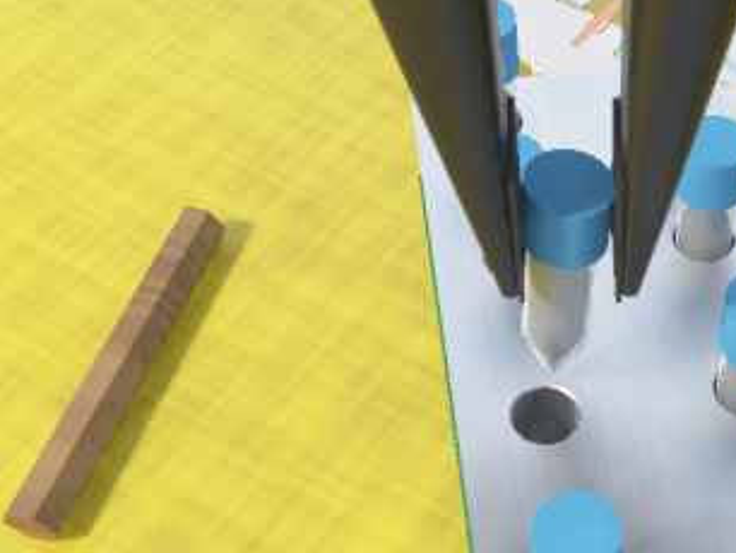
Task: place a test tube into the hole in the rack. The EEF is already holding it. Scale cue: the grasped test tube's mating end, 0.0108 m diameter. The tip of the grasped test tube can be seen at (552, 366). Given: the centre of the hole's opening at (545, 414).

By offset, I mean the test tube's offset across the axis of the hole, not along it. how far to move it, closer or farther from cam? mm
closer, 6.6 mm
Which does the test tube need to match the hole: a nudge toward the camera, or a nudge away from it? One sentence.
It needs a nudge toward the camera.
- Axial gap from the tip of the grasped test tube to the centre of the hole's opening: 4.8 mm
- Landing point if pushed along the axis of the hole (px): (553, 383)
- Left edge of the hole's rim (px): (510, 416)
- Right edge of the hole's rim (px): (579, 412)
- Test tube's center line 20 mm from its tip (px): (559, 289)
